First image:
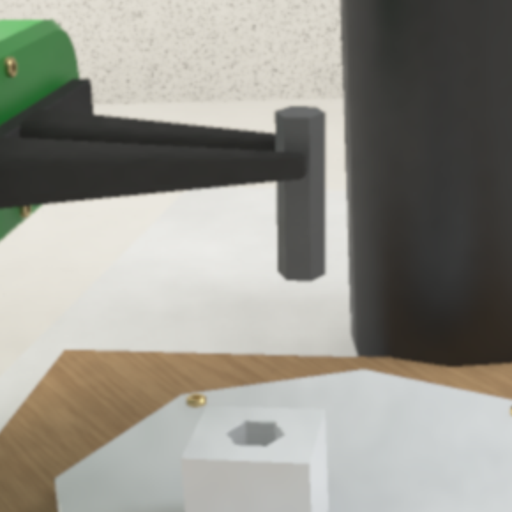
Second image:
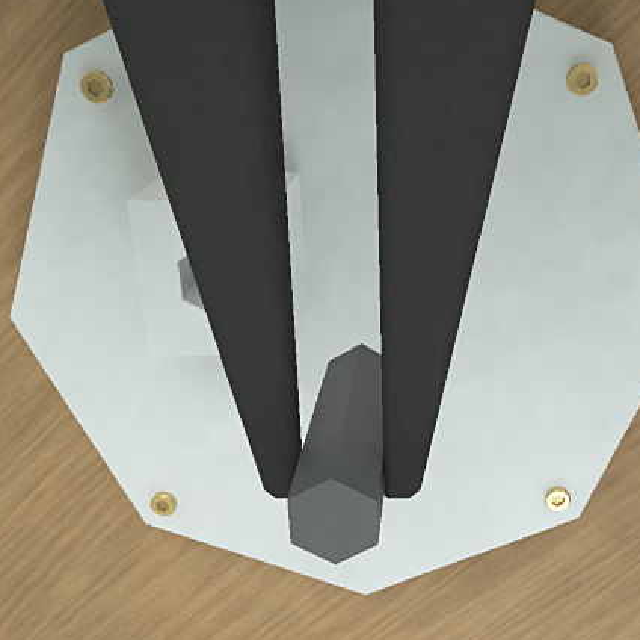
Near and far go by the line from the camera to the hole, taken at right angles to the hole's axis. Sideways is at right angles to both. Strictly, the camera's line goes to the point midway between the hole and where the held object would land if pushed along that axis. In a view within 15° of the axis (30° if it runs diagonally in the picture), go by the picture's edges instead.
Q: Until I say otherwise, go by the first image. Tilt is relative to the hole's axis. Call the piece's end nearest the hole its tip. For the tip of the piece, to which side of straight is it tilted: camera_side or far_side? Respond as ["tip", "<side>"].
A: ["tip", "far_side"]

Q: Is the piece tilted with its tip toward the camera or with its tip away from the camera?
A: It's tilted 2° with its tip away from the camera.

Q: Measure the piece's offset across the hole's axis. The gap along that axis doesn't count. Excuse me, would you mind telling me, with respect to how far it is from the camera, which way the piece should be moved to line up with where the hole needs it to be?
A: Nearer the camera

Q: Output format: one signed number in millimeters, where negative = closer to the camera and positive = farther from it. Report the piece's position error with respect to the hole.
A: 25.3

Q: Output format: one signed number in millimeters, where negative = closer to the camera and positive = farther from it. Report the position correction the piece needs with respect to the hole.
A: -25.3

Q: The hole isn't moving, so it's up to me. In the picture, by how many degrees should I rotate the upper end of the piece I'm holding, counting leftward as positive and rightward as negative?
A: 2°

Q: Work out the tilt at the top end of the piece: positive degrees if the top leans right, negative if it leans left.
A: +2°

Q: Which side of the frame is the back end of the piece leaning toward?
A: Right

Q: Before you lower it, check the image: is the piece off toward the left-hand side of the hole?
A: No

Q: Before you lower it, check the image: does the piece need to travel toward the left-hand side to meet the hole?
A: Yes
